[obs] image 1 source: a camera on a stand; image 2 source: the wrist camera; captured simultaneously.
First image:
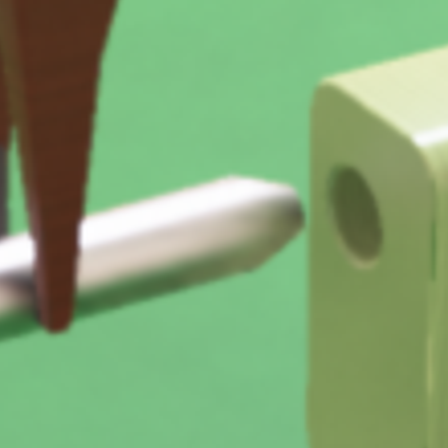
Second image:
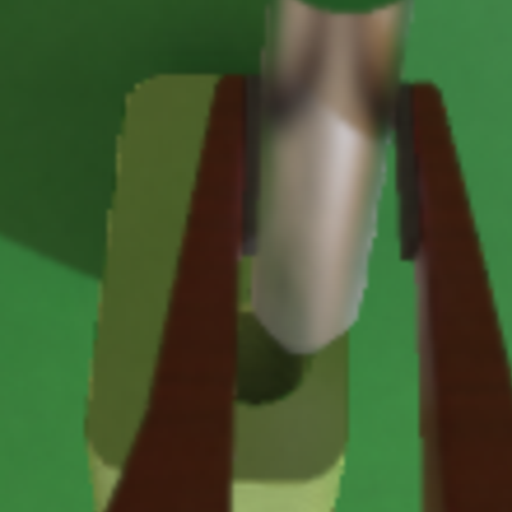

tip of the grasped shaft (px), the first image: [292, 210]
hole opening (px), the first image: [353, 216]
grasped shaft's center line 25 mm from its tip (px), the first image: [156, 247]
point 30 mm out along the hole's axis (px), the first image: [190, 261]
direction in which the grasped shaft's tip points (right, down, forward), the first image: [0.87, -0.30, 0.40]
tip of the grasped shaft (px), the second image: [301, 330]
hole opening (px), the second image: [253, 353]
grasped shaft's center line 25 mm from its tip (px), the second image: [314, 227]
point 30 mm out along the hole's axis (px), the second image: [261, 235]
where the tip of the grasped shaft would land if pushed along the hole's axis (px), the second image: [298, 356]
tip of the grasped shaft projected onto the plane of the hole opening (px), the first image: [331, 199]
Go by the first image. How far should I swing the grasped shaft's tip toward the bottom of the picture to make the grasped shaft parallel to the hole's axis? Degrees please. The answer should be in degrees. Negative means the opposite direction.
0
